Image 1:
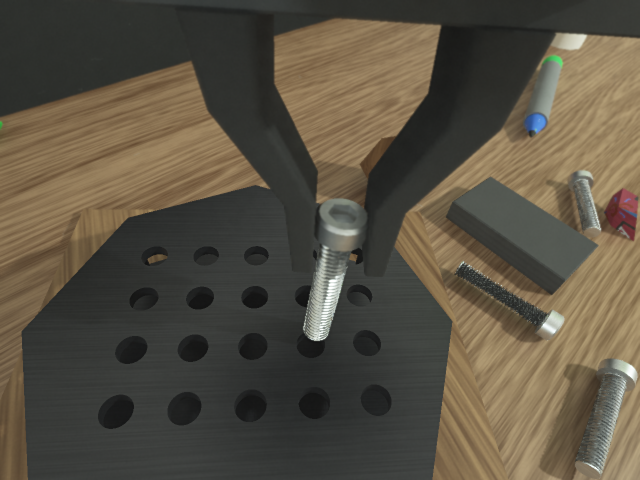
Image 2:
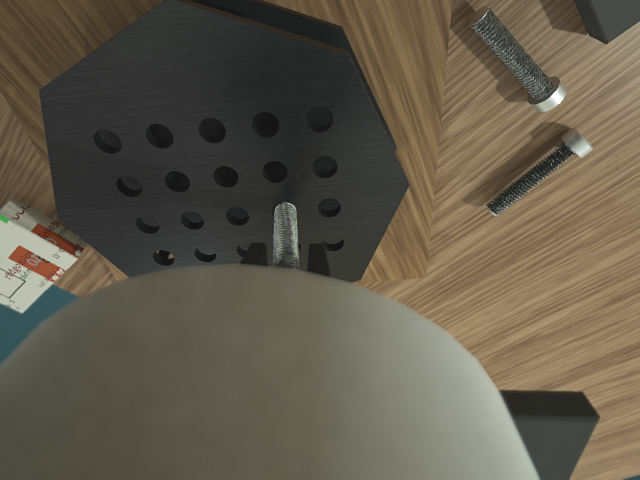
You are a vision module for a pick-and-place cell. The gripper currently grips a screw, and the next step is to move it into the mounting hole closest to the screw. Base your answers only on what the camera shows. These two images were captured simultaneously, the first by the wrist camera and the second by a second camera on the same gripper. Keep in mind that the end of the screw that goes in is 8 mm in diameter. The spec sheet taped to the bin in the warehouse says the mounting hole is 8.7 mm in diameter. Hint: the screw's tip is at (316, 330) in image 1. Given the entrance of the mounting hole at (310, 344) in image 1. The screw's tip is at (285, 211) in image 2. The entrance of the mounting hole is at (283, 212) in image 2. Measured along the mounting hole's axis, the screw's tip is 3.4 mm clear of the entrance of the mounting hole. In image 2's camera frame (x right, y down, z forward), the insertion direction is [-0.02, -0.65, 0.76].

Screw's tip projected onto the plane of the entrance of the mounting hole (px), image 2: (285, 205)
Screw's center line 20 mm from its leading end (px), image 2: (285, 243)

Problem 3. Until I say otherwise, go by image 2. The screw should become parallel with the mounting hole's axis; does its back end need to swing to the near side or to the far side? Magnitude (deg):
5.2° to the far side
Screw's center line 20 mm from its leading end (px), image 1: (325, 288)
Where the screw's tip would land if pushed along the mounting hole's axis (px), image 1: (315, 335)
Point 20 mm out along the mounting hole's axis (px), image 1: (315, 309)

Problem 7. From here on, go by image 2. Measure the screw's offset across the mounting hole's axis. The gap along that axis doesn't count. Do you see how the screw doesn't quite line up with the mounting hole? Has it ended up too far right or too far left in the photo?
It's ended up too far right.

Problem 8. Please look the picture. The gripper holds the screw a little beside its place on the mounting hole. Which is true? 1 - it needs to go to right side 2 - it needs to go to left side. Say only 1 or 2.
2
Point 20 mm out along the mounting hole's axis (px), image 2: (279, 247)
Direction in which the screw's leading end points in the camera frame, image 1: [-0.14, 0.71, 0.69]

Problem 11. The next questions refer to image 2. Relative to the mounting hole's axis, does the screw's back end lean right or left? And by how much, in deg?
2.6° right

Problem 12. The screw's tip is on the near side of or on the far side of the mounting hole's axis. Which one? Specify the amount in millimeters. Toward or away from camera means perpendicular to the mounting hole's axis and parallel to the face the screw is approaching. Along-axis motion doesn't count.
3.2 mm to the near side

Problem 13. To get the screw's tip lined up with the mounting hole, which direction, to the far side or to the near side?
Far side

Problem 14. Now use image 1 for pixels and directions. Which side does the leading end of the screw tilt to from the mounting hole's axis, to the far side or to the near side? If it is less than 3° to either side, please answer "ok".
Near side

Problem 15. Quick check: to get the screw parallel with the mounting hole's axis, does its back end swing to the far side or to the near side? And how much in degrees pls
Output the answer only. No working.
5.1° to the near side
